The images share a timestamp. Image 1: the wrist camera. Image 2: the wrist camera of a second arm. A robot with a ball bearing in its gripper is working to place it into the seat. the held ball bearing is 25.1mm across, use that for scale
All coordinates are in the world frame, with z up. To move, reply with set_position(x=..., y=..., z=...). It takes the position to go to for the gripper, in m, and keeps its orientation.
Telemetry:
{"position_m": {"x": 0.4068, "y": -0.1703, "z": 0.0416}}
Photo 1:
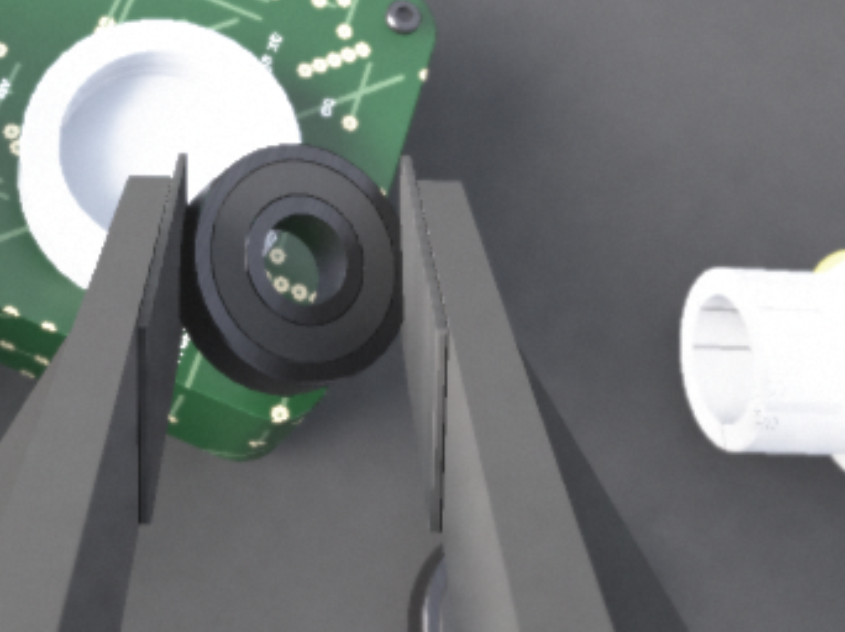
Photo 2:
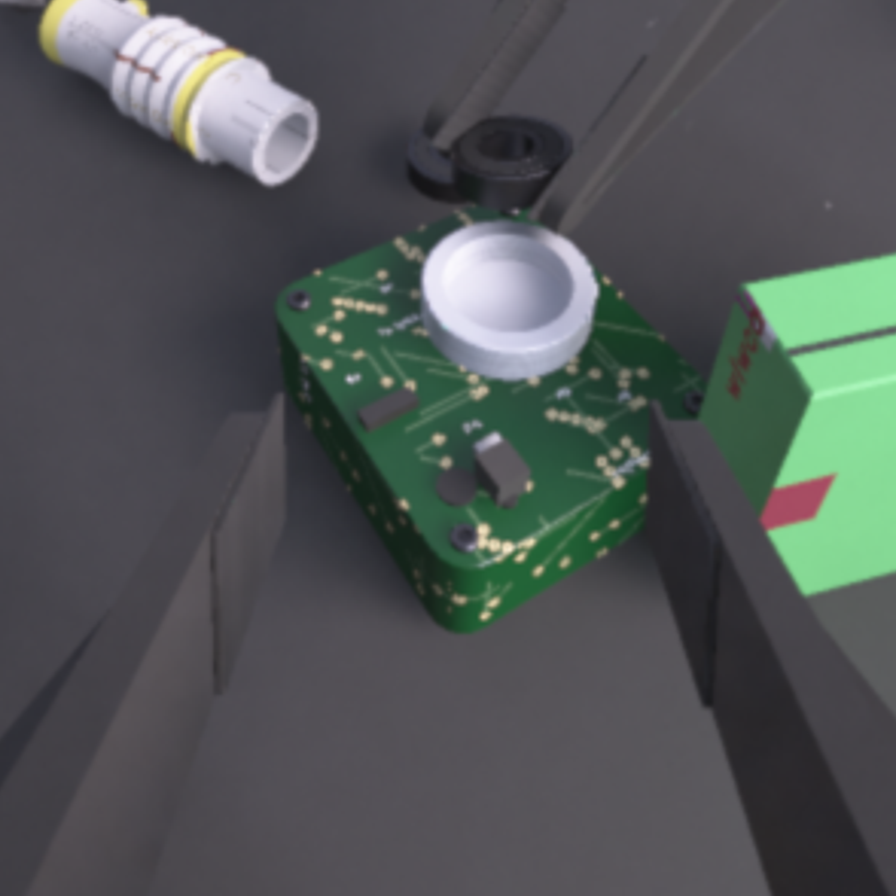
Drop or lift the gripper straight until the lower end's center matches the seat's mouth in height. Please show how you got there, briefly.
Now at {"x": 0.4068, "y": -0.1703, "z": 0.0416}
Move by {"x": 0.0000, "y": 0.0000, "z": -0.0084}
x: 0.4068 + 0.0000 = 0.4068
y: -0.1703 + 0.0000 = -0.1703
z: 0.0416 - 0.0084 = 0.0332
So: set_position(x=0.4068, y=-0.1703, z=0.0332)
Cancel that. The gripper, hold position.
set_position(x=0.4068, y=-0.1703, z=0.0416)
